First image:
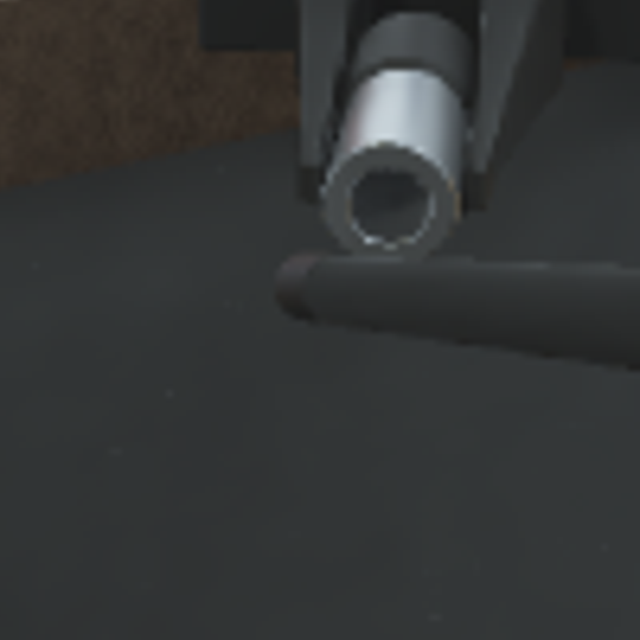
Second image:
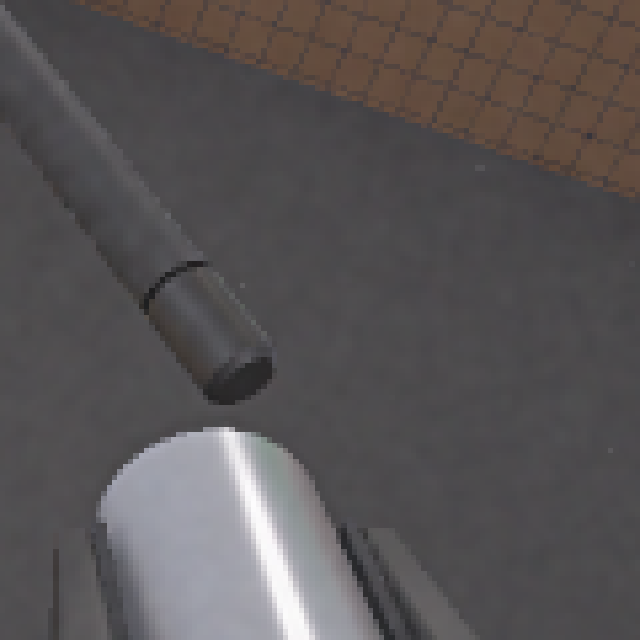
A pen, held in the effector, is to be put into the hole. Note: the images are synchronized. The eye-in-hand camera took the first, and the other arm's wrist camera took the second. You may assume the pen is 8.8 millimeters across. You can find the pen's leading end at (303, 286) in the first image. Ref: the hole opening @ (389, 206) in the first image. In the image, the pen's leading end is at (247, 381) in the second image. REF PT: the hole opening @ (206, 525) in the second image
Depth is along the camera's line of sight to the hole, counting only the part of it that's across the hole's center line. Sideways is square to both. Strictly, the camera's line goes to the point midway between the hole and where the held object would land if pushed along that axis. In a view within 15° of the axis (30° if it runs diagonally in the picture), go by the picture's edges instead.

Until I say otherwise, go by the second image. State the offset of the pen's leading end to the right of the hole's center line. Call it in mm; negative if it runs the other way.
8.3
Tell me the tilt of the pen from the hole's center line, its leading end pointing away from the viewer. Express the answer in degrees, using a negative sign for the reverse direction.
31
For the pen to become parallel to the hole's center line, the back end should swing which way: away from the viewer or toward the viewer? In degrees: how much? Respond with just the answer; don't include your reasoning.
Away, 31 degrees
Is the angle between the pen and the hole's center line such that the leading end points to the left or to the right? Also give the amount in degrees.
Right, 14 degrees
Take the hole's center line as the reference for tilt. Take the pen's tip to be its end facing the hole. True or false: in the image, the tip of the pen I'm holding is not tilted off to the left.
True
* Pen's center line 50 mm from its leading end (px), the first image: (451, 301)
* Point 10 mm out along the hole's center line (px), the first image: (383, 233)
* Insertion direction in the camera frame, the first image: [0.02, -0.38, 0.93]
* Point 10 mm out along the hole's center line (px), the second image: (188, 468)
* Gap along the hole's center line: 28.0 mm
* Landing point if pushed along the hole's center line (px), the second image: (308, 525)
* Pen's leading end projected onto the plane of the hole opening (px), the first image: (327, 204)
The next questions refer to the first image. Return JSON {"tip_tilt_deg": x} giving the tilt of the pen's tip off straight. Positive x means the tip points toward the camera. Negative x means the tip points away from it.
{"tip_tilt_deg": -29}
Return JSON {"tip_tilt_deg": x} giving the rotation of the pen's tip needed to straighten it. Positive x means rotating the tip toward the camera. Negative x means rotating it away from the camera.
{"tip_tilt_deg": 29}
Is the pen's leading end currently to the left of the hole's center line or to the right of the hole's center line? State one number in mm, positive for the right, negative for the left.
-8.8
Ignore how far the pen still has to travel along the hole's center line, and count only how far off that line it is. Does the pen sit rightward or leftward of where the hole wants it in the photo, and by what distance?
Leftward, 8.8 mm
